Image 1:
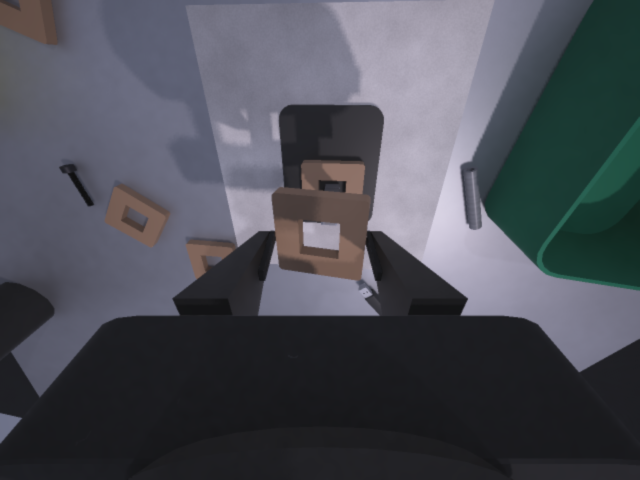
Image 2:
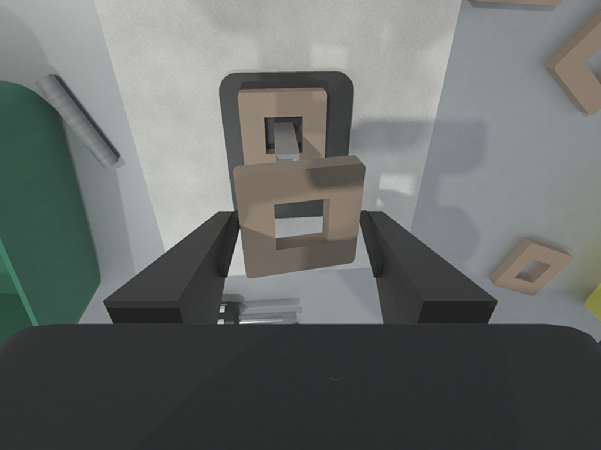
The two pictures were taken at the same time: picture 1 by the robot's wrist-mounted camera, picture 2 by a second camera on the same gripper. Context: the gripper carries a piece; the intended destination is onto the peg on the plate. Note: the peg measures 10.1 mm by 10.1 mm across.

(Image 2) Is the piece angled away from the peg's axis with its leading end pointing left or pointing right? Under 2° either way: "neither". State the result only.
Left
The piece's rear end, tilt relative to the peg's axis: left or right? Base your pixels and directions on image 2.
Right
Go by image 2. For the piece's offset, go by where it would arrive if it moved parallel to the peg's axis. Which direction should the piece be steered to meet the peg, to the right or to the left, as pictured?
It should be steered to the left.
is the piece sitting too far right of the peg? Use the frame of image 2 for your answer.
yes
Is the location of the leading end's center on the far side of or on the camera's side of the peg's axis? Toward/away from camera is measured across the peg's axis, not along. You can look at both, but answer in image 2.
Far side
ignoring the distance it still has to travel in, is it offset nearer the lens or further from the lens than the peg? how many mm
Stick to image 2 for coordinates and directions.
further from the lens, 7 mm
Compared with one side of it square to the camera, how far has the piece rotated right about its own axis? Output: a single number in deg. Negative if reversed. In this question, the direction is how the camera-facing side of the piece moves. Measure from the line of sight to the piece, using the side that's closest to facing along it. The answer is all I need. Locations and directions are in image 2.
18
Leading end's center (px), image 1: (322, 231)
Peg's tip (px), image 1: (328, 219)
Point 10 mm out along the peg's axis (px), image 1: (327, 227)
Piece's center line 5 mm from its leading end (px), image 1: (319, 237)
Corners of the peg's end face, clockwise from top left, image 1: (322, 213), (335, 213), (334, 224), (322, 224)
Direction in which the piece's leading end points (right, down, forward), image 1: [0.22, -0.53, 0.82]
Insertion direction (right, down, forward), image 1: [0.09, -0.55, 0.83]
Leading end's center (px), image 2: (297, 214)
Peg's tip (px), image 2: (288, 166)
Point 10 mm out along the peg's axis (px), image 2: (289, 176)
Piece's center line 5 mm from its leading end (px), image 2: (300, 221)
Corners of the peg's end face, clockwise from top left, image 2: (279, 158), (296, 158), (296, 174), (279, 174)
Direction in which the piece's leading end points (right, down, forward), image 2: [-0.22, -0.55, 0.80]
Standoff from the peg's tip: 27 mm
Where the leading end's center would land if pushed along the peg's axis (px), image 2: (292, 181)
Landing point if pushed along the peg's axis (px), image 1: (325, 208)
